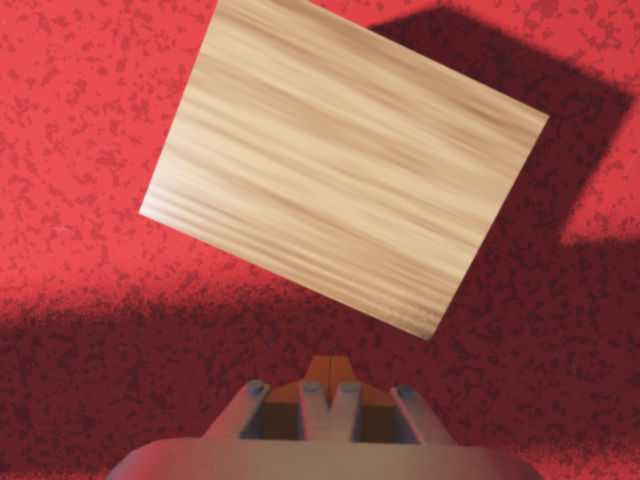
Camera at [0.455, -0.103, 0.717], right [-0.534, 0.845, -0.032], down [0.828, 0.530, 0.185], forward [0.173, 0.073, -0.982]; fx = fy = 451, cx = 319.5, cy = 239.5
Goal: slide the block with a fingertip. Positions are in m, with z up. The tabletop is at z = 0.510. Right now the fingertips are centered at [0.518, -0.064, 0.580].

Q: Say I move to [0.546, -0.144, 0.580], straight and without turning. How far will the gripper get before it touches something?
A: All the way

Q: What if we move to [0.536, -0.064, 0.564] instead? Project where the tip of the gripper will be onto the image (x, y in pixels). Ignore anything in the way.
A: [305, 398]
